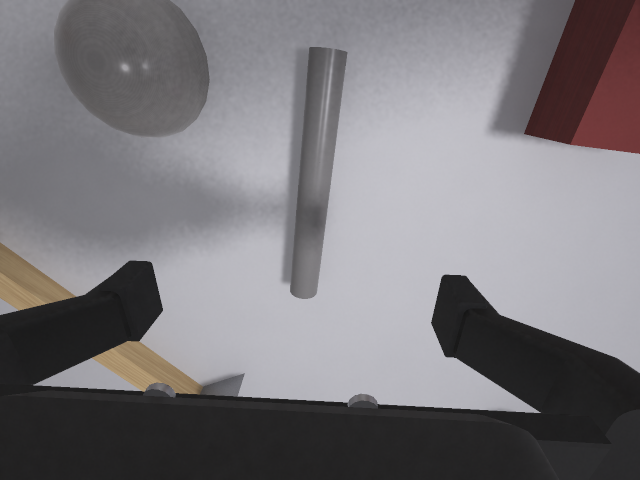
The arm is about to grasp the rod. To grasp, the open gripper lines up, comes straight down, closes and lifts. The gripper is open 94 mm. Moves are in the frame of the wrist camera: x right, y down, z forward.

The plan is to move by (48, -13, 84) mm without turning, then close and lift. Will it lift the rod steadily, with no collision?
No.

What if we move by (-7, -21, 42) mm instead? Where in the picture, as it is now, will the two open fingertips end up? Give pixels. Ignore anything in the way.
(189, 230) and (387, 239)

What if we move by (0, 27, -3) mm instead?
(153, 368) and (439, 384)
